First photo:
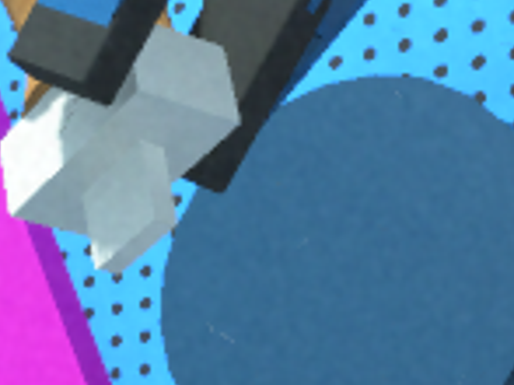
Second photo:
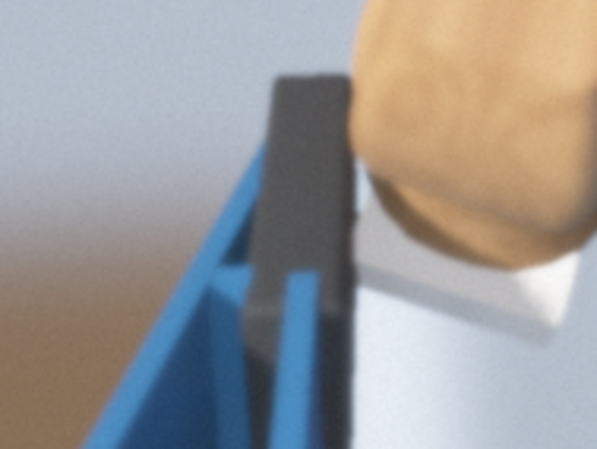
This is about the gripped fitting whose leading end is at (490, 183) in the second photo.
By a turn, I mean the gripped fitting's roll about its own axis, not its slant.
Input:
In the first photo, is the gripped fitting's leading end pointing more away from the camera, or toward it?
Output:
toward
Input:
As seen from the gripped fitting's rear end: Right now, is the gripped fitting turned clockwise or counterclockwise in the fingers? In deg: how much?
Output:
19° clockwise
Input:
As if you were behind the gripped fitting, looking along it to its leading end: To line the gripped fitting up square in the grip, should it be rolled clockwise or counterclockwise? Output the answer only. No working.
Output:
counterclockwise
